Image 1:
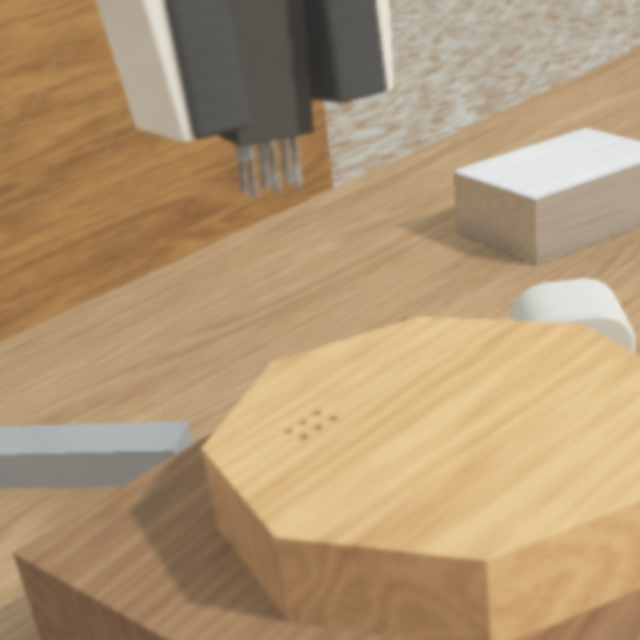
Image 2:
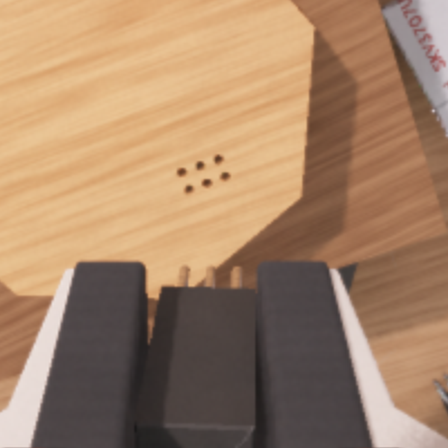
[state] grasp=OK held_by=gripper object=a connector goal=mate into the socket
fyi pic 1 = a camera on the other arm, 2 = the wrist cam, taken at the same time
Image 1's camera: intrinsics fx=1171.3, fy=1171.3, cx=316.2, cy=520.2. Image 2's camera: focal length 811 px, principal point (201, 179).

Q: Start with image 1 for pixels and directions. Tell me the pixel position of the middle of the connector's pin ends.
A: (271, 190)
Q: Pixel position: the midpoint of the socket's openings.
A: (309, 424)
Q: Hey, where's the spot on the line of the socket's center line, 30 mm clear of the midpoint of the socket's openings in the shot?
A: (284, 250)
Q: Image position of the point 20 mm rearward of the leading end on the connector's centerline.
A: (256, 43)
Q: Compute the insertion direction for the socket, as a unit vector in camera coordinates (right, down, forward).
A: [0.12, 0.83, 0.55]
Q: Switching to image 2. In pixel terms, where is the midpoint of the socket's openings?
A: (203, 175)
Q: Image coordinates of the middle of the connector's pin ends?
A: (211, 281)
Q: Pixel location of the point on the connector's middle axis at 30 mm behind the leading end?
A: (196, 437)
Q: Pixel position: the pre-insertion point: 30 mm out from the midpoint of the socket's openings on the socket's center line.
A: (204, 250)
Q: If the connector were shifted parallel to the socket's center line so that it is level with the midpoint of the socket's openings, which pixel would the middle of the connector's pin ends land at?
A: (208, 173)
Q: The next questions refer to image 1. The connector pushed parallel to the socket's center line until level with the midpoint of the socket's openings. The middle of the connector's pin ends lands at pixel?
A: (305, 426)
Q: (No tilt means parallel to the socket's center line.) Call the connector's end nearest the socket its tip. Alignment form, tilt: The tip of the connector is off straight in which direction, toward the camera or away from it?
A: The tip is off straight by 3° toward the camera.
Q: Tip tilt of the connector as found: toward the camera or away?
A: As found, the tip is tilted 3° toward the camera.
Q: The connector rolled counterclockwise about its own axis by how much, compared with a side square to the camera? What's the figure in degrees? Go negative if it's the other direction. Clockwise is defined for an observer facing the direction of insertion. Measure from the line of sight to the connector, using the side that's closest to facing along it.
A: 23
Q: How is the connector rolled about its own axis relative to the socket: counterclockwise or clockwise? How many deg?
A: Clockwise, 21°
